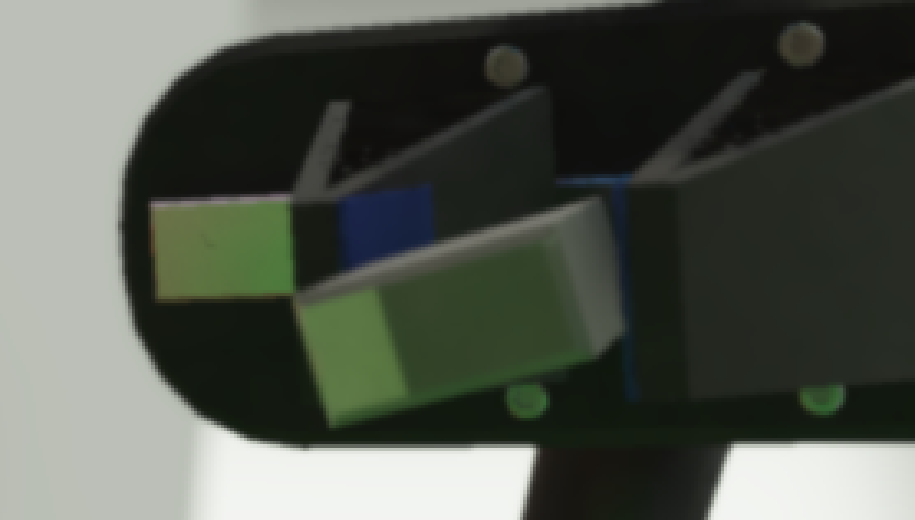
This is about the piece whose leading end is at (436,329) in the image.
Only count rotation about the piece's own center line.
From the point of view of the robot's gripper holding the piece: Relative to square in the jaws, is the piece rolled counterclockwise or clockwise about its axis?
clockwise
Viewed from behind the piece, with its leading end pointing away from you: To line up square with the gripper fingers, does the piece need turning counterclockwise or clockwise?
counterclockwise
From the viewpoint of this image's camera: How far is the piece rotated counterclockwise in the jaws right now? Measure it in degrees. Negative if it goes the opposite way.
13
